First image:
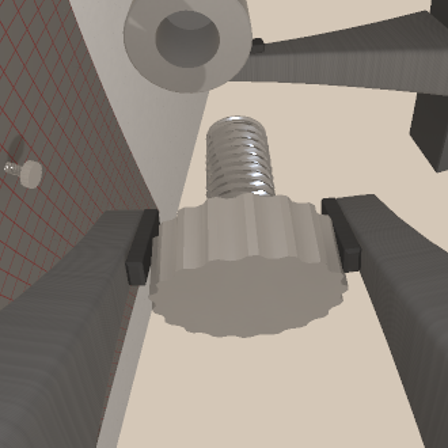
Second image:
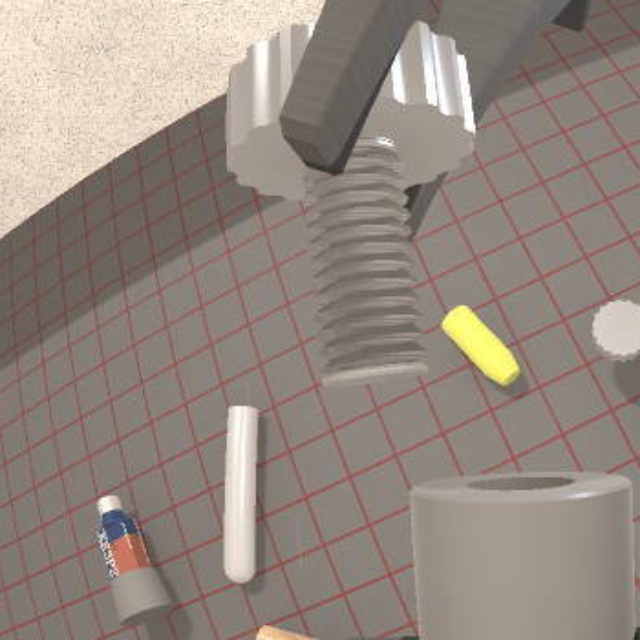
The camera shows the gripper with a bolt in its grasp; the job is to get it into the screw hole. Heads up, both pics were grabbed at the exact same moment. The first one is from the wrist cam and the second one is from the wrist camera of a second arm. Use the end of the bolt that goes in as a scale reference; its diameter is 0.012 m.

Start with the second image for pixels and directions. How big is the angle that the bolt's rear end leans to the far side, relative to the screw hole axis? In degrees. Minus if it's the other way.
1
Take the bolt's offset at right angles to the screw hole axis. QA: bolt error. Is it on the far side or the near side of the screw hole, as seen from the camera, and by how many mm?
Near side, 7.0 mm
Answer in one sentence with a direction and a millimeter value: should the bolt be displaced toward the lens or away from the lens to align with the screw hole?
It should be displaced 7.0 mm away from the lens.
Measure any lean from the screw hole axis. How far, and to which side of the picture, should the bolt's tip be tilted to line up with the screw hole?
6° to the left
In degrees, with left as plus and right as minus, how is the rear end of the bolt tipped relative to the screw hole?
+6°
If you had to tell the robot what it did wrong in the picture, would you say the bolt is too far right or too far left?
I'd say it's too far left.
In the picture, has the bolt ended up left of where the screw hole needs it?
Yes
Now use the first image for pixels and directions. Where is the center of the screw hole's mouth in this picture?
(187, 40)
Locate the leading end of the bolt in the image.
(236, 136)
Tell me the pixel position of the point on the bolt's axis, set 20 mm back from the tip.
(242, 220)
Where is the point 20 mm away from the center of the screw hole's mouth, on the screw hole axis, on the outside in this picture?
(183, 96)
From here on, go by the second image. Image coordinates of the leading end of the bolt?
(375, 379)
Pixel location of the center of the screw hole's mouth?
(520, 483)
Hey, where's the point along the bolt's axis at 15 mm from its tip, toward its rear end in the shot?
(359, 244)
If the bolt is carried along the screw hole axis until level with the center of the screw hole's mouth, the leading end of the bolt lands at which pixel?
(380, 496)
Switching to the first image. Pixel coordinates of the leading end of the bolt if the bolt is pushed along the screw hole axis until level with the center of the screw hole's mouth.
(233, 99)
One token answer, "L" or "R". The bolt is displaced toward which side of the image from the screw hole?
R
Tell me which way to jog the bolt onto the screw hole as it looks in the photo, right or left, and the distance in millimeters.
Left, 9.3 millimeters
